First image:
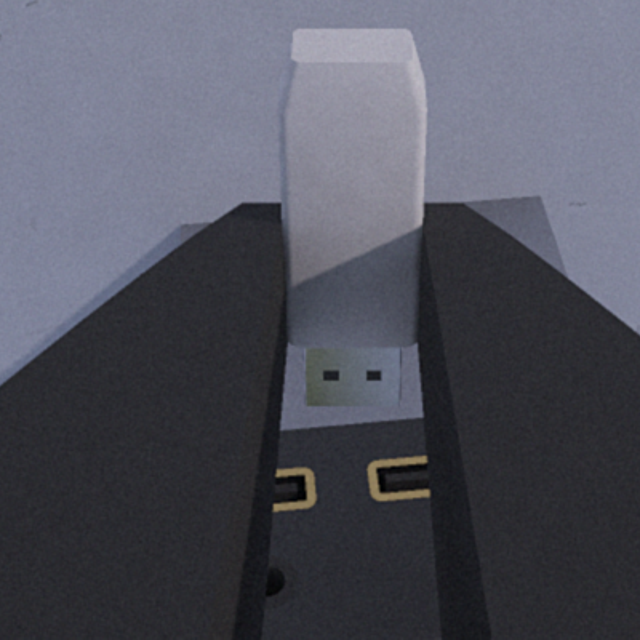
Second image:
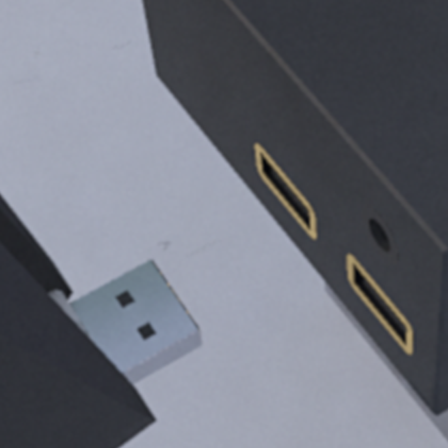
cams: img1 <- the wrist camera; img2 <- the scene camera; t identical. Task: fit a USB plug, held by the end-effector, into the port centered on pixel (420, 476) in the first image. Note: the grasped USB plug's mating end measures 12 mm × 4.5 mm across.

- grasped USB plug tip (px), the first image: [352, 395]
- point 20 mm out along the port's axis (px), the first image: [422, 378]
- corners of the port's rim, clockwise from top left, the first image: [375, 467], [461, 459], [466, 486], [379, 494]
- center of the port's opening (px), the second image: [285, 191]
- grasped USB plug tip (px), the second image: [177, 301]
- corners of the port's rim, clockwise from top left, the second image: [260, 150], [310, 210], [311, 231], [262, 172]
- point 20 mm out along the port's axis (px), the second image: [157, 260]
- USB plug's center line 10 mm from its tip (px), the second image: [107, 340]
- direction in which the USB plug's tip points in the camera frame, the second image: [0.83, -0.50, 0.24]
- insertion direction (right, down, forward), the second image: [0.82, -0.50, 0.28]
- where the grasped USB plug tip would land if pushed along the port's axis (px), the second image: [324, 220]
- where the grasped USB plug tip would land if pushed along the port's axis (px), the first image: [356, 505]
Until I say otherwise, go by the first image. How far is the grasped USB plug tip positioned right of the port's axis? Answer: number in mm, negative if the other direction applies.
-9.0
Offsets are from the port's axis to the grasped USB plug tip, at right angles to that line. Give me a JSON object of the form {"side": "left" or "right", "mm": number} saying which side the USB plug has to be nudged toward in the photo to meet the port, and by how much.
{"side": "right", "mm": 9.0}
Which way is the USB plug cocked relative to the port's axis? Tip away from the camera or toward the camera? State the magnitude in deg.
toward, 2°
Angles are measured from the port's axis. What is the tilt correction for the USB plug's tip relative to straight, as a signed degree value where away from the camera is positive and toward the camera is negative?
+2°
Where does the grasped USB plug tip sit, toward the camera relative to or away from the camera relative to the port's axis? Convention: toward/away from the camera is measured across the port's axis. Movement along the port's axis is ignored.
toward
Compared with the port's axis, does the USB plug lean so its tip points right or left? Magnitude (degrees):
left, 1°
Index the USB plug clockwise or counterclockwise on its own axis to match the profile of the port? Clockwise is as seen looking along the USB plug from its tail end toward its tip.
counterclockwise
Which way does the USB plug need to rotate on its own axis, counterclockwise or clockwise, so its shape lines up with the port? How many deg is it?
counterclockwise, 6°
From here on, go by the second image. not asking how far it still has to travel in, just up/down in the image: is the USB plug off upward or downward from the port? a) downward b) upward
a
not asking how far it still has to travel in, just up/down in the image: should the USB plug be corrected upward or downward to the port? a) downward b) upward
b
